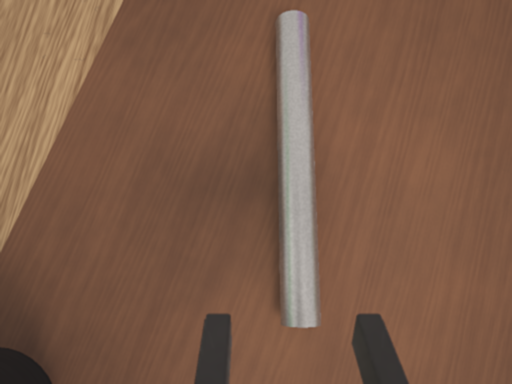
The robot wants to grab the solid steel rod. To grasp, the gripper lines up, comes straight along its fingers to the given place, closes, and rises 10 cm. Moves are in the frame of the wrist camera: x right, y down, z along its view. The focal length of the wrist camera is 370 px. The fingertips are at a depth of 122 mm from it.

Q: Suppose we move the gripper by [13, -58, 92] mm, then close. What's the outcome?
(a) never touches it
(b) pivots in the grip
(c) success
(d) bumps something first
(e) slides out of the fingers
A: e

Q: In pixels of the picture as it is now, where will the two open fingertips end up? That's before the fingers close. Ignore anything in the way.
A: [265, 168] and [334, 168]

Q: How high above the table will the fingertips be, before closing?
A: 23 mm

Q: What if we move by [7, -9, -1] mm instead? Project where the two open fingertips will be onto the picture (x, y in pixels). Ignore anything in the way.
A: [251, 303] and [373, 303]

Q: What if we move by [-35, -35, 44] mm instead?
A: [159, 214] and [249, 214]

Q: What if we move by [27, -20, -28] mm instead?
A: [332, 292] and [490, 292]
